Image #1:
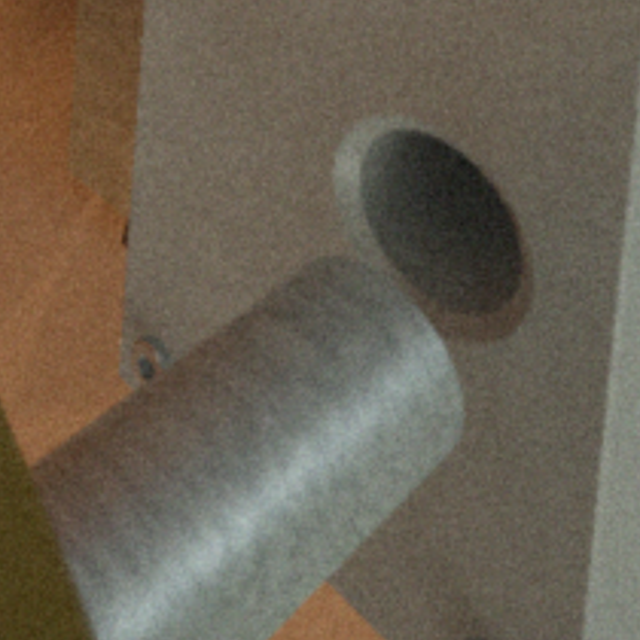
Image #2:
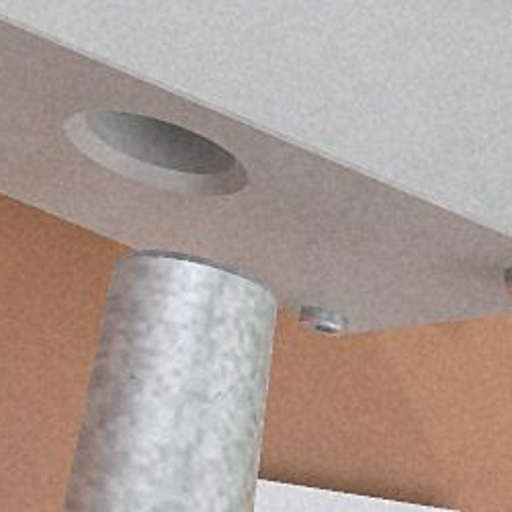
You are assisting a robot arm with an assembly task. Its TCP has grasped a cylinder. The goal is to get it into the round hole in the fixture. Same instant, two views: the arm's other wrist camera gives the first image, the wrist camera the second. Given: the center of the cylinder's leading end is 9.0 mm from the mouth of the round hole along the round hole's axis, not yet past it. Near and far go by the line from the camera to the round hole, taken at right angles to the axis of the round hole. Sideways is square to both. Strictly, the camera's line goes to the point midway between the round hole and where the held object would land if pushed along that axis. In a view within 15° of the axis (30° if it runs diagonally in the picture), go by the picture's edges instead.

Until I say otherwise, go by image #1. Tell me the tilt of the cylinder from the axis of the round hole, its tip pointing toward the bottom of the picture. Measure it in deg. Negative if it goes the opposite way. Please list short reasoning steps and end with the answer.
Tip at (379, 349)
20 mm back along its center line: (205, 498)
If it were straight, that would be at (198, 471)
The difference has a component of 27.3 px toward the bottom of the picture
At about 20.94 px/mm, that's 27.3 / 20.94 = 1.3 mm
Its tail end leans asin(1.3 / 20) = 4° that way, so its tip points toward the top of the picture
Answer: -4

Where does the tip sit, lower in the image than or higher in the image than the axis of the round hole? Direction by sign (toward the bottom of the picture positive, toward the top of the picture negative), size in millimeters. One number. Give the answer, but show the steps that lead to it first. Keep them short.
Tip at (379, 349), round hole at (425, 225)
Gap along the axis ≈ 9.0 mm
Pushed straight in, it lands at (445, 305)
Its miss has a component of 78.2 px toward the bottom of the picture
Scale that way ≈ 16.13 px/mm
Offset = 78.2 / 16.13 = 4.8 mm
Answer: 4.8
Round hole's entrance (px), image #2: (154, 155)
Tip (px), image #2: (195, 276)
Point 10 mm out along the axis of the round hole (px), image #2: (123, 266)
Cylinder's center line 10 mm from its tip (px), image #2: (173, 408)
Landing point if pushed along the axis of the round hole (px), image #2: (219, 173)

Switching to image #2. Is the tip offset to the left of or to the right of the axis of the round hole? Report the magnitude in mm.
Right, 5.7 mm

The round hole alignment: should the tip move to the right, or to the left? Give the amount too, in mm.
Left, 5.7 mm
